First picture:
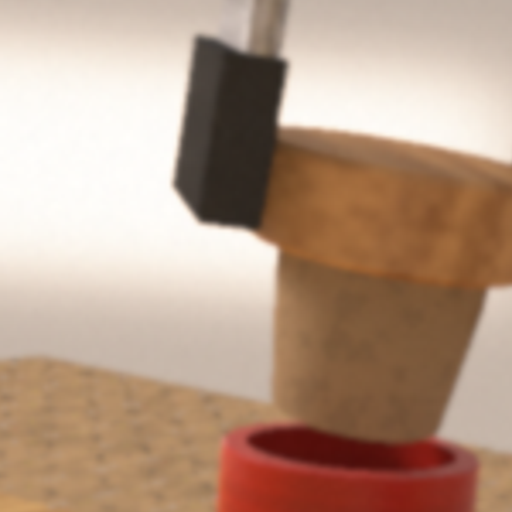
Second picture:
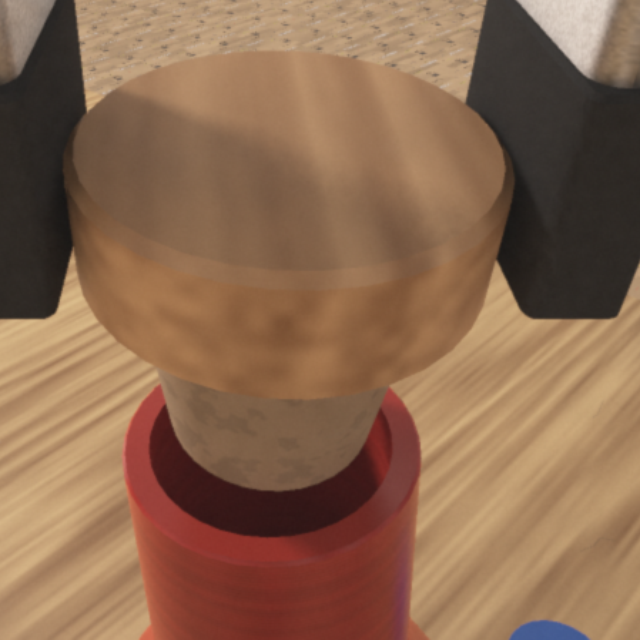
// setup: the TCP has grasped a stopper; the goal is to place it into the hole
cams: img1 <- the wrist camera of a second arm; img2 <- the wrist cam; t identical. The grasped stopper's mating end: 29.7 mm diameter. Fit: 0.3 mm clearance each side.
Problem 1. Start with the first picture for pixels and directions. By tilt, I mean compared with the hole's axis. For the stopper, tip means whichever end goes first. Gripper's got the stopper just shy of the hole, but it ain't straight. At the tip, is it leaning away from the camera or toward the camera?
Away

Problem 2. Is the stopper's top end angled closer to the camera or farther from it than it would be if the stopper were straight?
It's angled closer to the camera.

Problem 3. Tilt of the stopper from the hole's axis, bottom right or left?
left

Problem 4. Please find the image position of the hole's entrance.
[351, 447]

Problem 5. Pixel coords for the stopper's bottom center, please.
[355, 412]

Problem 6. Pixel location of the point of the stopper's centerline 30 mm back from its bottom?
[394, 206]

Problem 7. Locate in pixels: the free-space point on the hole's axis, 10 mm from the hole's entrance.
[356, 378]

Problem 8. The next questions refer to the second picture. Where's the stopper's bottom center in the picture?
[269, 403]

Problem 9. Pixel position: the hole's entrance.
[269, 435]

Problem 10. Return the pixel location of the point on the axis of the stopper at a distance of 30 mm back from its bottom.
[281, 202]

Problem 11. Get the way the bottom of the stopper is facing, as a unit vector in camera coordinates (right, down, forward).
[0.00, 0.82, 0.58]

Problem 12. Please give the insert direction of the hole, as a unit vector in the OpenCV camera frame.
[0.07, 0.88, 0.48]

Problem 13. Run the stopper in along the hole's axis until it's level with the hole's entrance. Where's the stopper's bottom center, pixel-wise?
[271, 434]

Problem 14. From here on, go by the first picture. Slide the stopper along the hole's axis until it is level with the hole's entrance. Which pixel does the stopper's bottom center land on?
[352, 447]

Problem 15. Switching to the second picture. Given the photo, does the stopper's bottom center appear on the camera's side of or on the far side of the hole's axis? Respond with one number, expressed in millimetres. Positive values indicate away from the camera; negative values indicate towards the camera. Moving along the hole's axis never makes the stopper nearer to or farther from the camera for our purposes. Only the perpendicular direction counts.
0.0
